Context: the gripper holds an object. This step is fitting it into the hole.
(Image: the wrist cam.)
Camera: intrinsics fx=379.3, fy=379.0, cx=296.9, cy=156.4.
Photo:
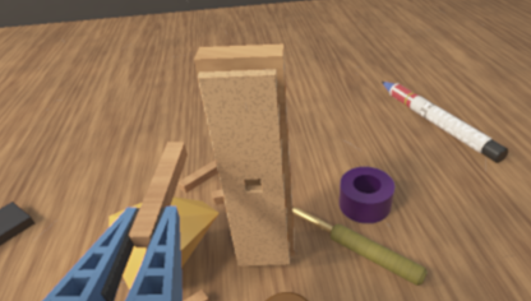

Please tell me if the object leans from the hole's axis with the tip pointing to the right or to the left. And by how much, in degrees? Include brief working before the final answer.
Tip at (178, 147)
50 mm back along its center line: (144, 237)
If it were straight, that would be at (145, 234)
The difference has a component of 0.7 px to the left
At about 3.0 px/mm, that's 0.7 / 3.0 = 0.2 mm
Its back end leans asin(0.2 / 50) = 0° that way
Answer: 0°
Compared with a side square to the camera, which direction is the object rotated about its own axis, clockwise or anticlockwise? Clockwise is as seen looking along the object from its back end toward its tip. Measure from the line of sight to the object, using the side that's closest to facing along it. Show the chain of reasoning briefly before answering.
Across its tip, its midline runs from (171, 148) to (185, 147)
Square to the camera, that would run from (171, 145) to (185, 150)
So it's rolled about 28° anticlockwise
Answer: anticlockwise
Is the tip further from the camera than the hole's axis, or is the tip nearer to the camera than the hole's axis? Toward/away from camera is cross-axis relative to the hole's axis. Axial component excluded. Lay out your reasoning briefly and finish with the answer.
Tip at (178, 147), hole at (253, 185)
Gap along the axis ≈ 1.5 mm
Pushed straight in, it lands at (178, 145)
Its miss has a component of 23.1 px nearer to the camera
Scale that way ≈ 1.58 px/mm
Offset = 23.1 / 1.58 = 14.6 mm
Answer: nearer
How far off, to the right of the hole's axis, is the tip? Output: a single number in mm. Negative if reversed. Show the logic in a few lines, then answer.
Tip at (178, 147), hole at (253, 185)
Gap along the axis ≈ 1.5 mm
Pushed straight in, it lands at (178, 145)
Its miss has a component of 81.4 px to the left
Scale that way ≈ 2.15 px/mm
Offset = 81.4 / 2.15 = 37.9 mm
Answer: -37.9
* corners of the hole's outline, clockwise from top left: (244, 179), (260, 179), (262, 191), (246, 191)
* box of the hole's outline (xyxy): [244, 179, 262, 191]
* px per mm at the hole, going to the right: 2.0
